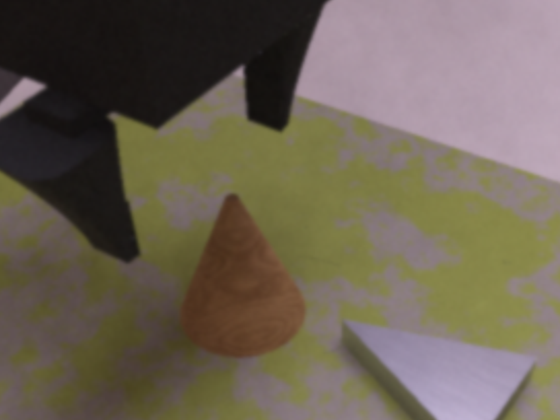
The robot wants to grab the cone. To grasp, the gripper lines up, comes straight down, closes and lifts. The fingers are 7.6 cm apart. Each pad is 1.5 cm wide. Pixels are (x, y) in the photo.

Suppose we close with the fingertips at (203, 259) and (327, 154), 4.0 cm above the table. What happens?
It's held firmly, and lifts cleanly.
